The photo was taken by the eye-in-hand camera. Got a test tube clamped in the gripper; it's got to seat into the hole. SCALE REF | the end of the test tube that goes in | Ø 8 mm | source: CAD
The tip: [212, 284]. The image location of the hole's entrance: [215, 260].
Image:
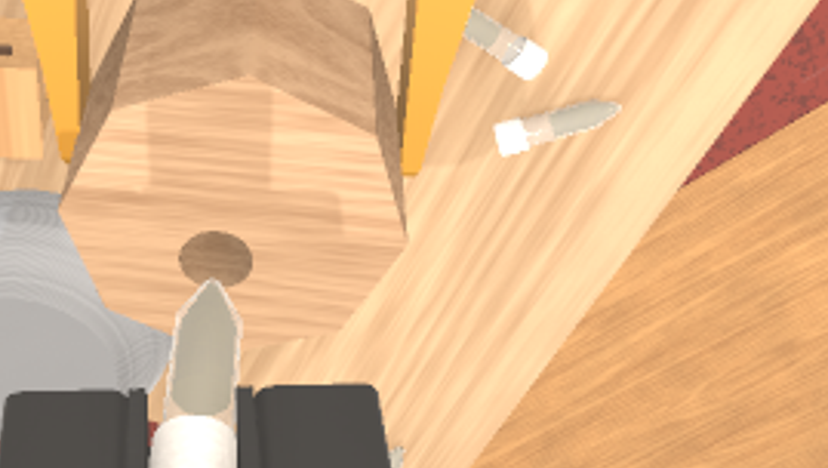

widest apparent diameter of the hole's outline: 74 px
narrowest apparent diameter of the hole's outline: 57 px
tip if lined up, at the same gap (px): [204, 371]
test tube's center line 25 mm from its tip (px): [197, 430]
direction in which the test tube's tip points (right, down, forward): [0.08, -0.65, 0.76]
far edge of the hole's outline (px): [213, 288]
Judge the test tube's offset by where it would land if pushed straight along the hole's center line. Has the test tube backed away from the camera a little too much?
No
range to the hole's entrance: 18.7 cm
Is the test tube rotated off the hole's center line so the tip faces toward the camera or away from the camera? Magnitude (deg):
0°
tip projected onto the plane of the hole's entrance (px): [223, 176]
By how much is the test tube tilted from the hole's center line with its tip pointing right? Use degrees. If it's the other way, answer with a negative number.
0
